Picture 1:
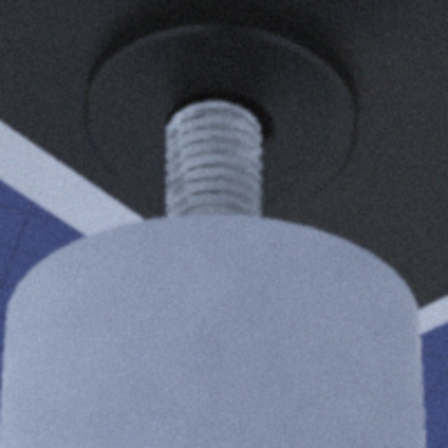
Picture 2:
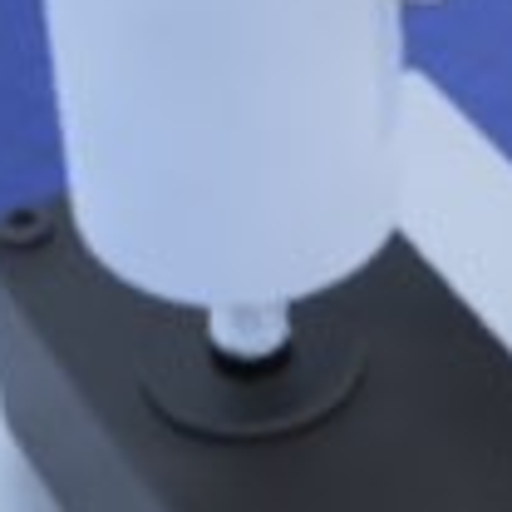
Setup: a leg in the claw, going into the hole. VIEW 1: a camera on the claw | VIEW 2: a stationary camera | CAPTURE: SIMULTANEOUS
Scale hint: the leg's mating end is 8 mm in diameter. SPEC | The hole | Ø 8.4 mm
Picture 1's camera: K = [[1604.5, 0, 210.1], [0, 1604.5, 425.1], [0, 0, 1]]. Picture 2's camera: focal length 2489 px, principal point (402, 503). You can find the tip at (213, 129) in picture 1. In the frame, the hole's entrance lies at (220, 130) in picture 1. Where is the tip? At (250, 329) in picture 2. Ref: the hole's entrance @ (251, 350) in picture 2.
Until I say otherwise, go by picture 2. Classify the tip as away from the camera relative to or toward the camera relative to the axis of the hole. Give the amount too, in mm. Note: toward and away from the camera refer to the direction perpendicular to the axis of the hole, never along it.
away, 1.7 mm
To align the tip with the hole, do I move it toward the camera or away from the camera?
toward
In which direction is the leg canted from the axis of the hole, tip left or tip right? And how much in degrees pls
left, 1 degree
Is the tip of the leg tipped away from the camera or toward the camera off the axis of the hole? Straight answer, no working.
away
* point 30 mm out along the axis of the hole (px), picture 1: (195, 428)
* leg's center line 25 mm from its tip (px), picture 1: (212, 391)
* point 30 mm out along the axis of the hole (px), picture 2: (223, 110)
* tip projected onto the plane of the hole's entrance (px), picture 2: (251, 339)
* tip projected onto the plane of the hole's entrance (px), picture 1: (215, 116)
